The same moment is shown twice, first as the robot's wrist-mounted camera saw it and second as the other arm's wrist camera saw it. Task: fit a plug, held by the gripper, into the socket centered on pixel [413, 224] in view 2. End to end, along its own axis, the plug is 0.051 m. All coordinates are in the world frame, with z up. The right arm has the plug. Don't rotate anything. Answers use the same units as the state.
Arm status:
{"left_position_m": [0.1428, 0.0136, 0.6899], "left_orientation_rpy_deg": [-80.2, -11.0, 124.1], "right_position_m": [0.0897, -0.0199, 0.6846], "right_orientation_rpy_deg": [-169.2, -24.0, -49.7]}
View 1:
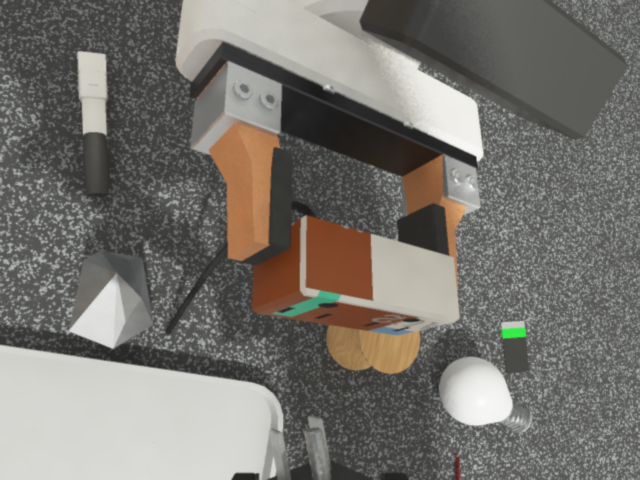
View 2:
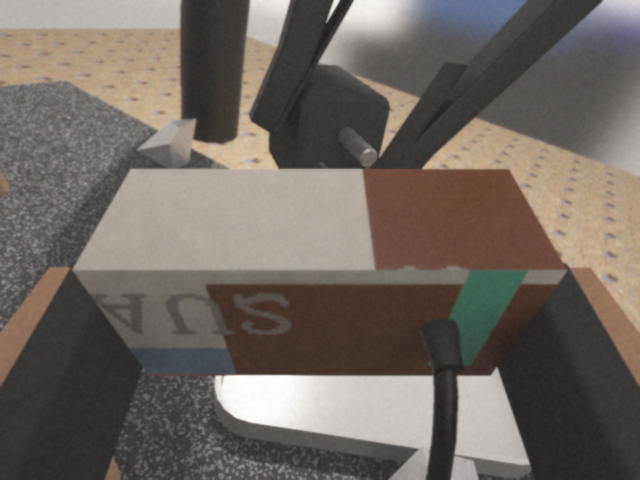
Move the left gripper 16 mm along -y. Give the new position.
[0.1428, -0.0024, 0.6899]
